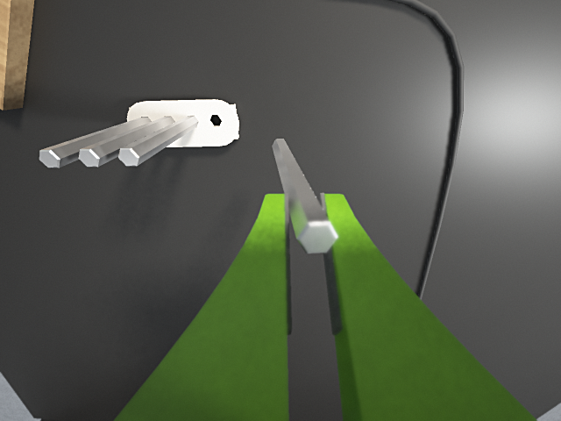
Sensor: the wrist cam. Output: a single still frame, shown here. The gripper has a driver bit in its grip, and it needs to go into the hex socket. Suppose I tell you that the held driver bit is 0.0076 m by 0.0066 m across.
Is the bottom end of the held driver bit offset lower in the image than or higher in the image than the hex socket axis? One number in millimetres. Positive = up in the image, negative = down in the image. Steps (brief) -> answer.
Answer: Tip at (279, 145), hex socket at (215, 121)
Gap along the axis ≈ 41.7 mm
Pushed straight in, it lands at (279, 128)
Its miss has a component of 7.6 px down in the image
Scale that way ≈ 1.68 px/mm
Offset = 7.6 / 1.68 = 4.5 mm
So: -4.5
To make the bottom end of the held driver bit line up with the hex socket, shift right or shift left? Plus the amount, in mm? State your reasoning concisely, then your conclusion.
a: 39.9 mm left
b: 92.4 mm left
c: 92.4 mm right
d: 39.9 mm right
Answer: Tip at (279, 145), hex socket at (215, 121)
Gap along the axis ≈ 41.7 mm
Pushed straight in, it lands at (279, 128)
Its miss has a component of 63.9 px right
Scale that way ≈ 1.6 px/mm
Offset = 63.9 / 1.6 = 39.9 mm
So: a
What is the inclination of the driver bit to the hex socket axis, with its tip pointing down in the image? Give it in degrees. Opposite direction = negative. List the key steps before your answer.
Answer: Tip at (279, 145)
50 mm back along its center line: (293, 178)
If it were straight, that would be at (279, 187)
The difference has a component of 8.3 px up in the image
At about 3.05 px/mm, that's 8.3 / 3.05 = 2.7 mm
Its back end leans asin(2.7 / 50) = 3° that way, so its tip points down in the image
So: +3
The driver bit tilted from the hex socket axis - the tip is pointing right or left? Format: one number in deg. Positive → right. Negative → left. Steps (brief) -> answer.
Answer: Tip at (279, 145)
50 mm back along its center line: (293, 178)
If it were straight, that would be at (279, 187)
The difference has a component of 13.0 px right
At about 3.27 px/mm, that's 13.0 / 3.27 = 4.0 mm
Its back end leans asin(4.0 / 50) = 5° that way, so its tip points left
So: -5
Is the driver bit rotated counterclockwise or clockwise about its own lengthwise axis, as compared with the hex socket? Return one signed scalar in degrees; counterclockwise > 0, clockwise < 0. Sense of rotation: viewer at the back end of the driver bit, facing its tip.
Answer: -1
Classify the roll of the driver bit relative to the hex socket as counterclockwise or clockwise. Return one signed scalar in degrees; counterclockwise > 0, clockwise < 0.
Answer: -1
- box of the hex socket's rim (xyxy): [208, 114, 221, 127]
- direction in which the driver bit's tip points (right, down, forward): [-0.08, -0.45, 0.89]
